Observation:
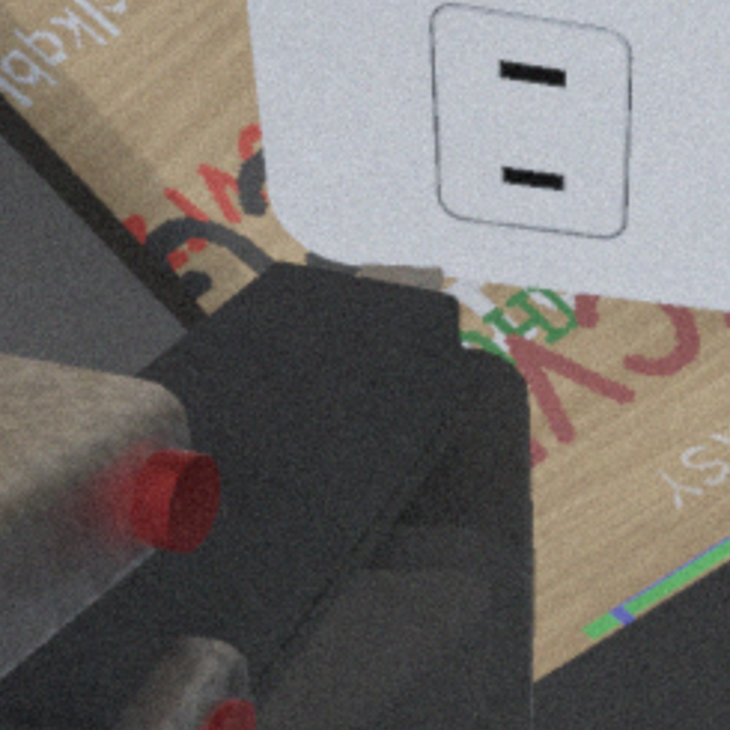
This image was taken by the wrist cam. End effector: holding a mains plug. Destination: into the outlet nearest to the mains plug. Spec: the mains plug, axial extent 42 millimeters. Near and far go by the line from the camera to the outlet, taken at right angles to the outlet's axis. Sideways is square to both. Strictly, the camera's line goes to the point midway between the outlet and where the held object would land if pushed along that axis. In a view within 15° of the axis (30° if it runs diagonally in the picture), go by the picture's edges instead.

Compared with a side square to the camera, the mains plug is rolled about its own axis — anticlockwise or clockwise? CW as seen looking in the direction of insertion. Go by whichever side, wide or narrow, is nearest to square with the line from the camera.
anticlockwise

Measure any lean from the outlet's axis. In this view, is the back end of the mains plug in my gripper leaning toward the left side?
No

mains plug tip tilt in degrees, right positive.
-11

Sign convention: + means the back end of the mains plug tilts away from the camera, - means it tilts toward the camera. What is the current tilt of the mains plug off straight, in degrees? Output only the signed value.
+5

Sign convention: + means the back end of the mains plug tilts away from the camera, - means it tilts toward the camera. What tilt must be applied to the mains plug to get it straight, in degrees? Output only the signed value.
-5

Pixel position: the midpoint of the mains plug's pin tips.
(409, 326)

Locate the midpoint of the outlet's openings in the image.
(533, 127)

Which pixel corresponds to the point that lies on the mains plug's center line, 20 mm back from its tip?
(394, 480)

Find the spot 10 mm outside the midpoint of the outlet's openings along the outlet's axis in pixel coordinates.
(517, 164)

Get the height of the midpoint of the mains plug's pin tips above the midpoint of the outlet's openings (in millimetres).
45.9

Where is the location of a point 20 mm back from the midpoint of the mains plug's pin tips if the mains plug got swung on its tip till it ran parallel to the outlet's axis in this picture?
(352, 450)

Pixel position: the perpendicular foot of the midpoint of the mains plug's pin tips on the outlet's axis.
(448, 330)

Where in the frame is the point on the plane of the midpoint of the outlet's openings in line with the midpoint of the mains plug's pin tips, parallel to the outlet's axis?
(502, 123)
